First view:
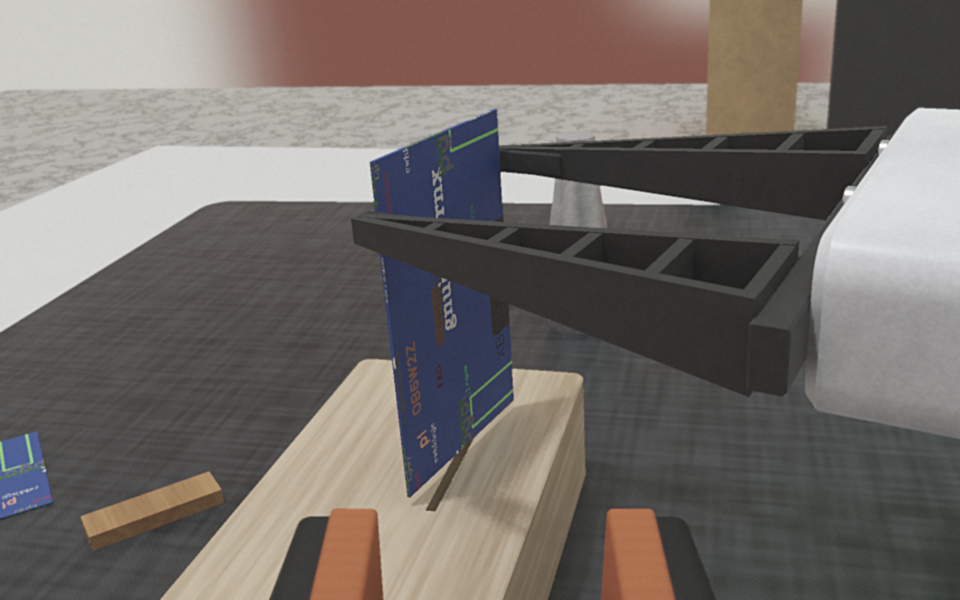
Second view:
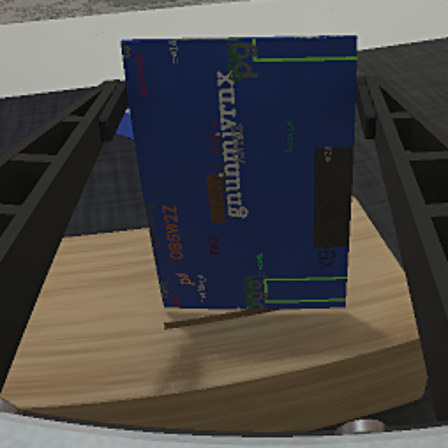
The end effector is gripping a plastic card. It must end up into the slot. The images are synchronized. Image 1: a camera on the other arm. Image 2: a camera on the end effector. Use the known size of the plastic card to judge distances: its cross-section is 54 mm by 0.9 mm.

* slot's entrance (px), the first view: (462, 450)
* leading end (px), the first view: (465, 445)
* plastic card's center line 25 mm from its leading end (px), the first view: (458, 363)
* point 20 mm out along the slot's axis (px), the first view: (456, 385)
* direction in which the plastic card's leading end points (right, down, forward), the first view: [0.06, 0.92, 0.39]
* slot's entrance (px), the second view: (256, 310)
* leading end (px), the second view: (253, 309)
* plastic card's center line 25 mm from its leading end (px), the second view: (249, 247)
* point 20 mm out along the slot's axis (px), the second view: (253, 263)
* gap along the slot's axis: 2.4 mm
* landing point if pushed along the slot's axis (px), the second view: (254, 314)
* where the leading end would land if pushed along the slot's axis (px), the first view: (465, 452)
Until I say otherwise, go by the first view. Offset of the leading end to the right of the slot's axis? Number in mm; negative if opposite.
+0.9
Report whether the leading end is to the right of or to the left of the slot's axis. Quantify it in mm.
0.9 mm right
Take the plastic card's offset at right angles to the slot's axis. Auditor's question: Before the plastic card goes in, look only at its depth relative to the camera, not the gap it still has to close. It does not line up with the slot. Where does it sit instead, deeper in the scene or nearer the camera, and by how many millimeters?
Nearer the camera, 1.3 mm
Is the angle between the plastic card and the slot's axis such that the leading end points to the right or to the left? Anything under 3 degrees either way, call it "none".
none
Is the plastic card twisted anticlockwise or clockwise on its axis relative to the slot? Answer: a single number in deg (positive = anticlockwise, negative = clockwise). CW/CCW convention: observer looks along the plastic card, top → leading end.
-15
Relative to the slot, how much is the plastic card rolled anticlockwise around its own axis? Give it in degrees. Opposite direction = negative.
-15
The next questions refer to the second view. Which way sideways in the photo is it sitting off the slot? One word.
left
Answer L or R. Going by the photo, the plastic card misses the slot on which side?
L
